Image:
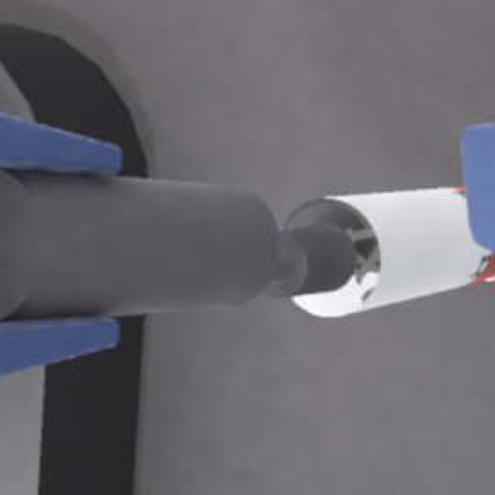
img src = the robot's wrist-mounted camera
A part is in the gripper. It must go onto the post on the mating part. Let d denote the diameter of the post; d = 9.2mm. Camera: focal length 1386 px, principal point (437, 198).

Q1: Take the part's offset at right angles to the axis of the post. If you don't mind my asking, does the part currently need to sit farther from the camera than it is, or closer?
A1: farther
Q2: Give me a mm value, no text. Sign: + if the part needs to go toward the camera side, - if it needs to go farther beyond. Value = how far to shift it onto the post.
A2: -3
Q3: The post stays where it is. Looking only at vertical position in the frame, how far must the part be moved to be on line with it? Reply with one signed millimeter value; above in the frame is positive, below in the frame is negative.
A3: -3 mm
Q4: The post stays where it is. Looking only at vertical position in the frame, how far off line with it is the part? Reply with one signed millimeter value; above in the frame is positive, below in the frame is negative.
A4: +3 mm
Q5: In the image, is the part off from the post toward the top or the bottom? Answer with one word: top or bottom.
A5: top
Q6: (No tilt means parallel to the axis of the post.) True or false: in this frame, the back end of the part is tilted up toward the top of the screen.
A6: True
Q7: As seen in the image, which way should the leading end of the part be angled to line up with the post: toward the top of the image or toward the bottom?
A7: top
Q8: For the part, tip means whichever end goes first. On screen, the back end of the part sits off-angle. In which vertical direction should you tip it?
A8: Down
